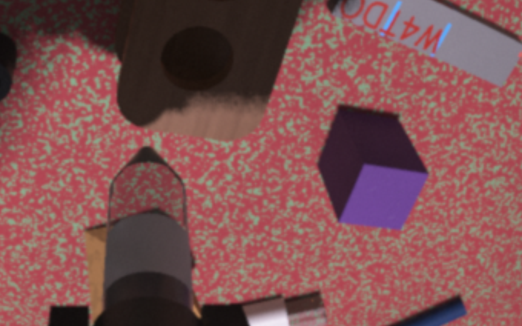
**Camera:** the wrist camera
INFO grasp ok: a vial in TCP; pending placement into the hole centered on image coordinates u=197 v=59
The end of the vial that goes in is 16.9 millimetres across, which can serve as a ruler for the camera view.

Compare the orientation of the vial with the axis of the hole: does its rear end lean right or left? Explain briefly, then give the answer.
Tip at (146, 153)
50 mm back along its center line: (147, 312)
If it were straight, that would be at (159, 313)
The difference has a component of 11.8 px left
At about 5.44 px/mm, that's 11.8 / 5.44 = 2.2 mm
Its rear end leans asin(2.2 / 50) = 3° that way, so its tip points right
So: left

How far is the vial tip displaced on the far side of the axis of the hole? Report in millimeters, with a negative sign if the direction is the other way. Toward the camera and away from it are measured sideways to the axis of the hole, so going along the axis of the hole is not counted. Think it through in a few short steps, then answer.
Tip at (146, 153), hole at (197, 59)
Gap along the axis ≈ 18.8 mm
Pushed straight in, it lands at (143, 110)
Its miss has a component of 42.1 px to the far side
Scale that way ≈ 3.43 px/mm
Offset = 42.1 / 3.43 = 12.3 mm
So: 12.3
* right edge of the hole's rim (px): (233, 54)
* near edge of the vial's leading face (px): (145, 145)
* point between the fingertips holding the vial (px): (144, 324)
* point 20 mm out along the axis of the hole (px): (207, 102)
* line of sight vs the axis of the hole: 29°
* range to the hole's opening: 18.1 cm
